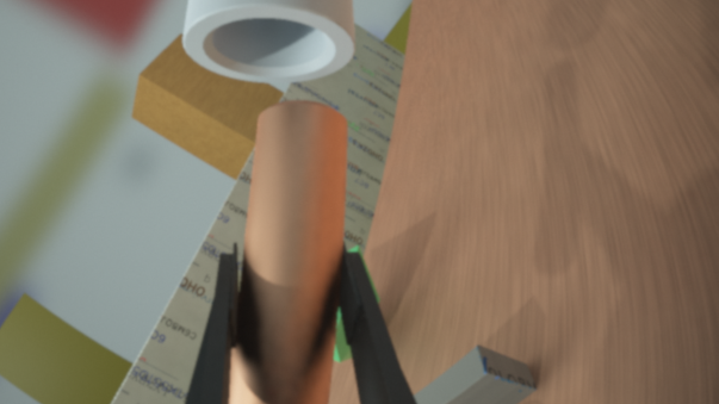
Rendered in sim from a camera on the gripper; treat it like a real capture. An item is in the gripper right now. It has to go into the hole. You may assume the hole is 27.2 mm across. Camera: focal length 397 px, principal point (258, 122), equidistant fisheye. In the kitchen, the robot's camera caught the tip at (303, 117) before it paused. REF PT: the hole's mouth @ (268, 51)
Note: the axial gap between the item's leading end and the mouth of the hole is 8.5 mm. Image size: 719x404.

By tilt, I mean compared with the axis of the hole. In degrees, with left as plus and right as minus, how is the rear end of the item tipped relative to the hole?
+3°
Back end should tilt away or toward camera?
away
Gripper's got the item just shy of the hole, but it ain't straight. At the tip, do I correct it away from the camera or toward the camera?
Toward
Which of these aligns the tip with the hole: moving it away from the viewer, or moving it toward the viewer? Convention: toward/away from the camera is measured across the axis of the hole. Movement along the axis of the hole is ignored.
Toward
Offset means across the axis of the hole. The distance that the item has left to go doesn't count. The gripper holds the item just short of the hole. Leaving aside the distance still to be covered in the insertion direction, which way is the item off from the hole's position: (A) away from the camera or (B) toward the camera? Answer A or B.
A
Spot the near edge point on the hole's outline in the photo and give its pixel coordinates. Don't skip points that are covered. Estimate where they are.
(266, 22)
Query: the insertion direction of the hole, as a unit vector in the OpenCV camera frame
[0.05, -0.96, 0.27]
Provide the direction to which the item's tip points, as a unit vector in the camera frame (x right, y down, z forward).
[0.10, -0.91, 0.40]
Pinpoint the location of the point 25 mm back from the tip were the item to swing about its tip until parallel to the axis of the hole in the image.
(300, 205)
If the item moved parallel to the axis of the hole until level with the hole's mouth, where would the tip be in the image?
(303, 88)
